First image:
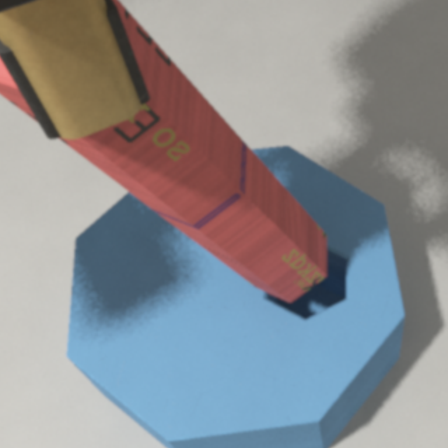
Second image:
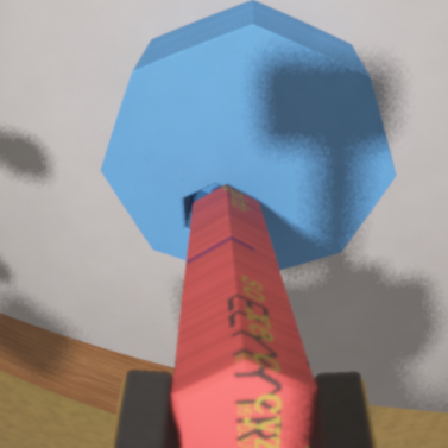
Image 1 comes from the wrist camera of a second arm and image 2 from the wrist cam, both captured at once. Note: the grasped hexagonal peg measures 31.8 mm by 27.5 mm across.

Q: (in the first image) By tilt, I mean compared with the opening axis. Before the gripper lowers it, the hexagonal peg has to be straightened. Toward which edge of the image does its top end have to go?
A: Right

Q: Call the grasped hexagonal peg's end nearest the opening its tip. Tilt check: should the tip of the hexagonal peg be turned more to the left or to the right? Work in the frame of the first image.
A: left

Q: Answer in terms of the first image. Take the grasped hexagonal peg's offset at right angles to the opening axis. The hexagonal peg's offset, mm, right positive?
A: -4.5 mm

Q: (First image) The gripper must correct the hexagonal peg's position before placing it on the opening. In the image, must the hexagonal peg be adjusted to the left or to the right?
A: To the right

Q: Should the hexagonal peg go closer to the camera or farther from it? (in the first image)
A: Closer

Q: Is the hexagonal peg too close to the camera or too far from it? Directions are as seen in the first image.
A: Too far

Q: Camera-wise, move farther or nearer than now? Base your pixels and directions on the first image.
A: Nearer

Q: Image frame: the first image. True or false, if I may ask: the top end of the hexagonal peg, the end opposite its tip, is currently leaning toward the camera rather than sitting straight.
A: True
